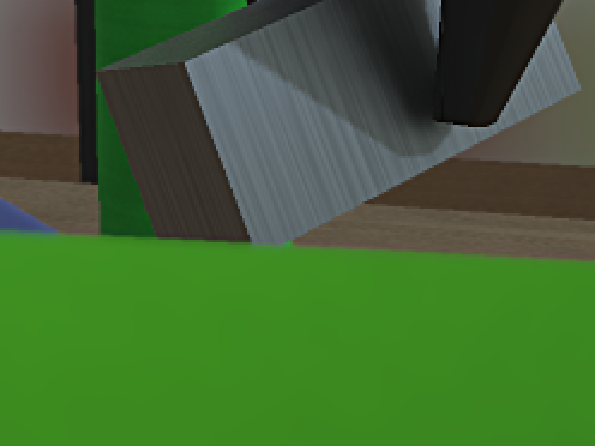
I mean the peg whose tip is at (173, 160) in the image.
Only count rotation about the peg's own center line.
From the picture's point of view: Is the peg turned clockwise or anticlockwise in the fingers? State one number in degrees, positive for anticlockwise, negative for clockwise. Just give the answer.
13
